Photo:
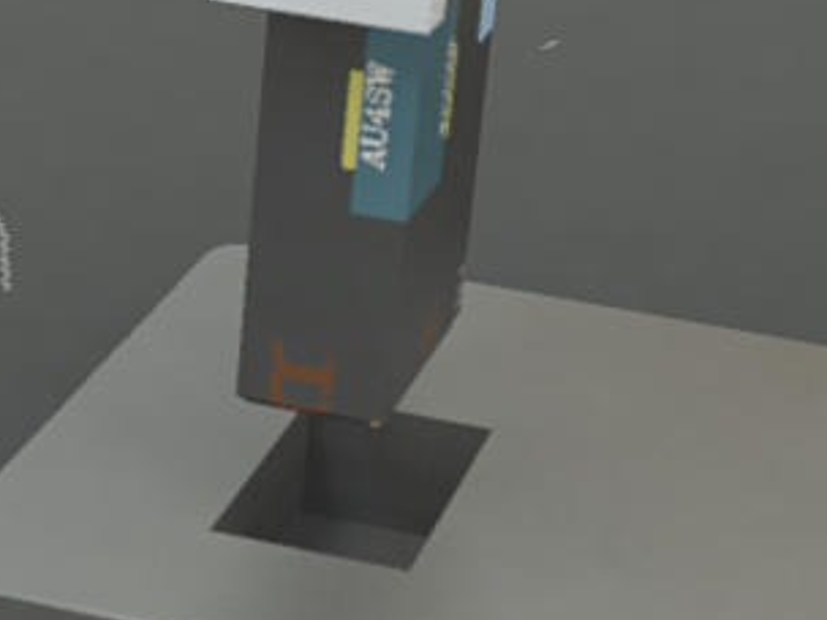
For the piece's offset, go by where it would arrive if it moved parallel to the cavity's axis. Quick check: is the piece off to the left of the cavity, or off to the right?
It's off to the left.
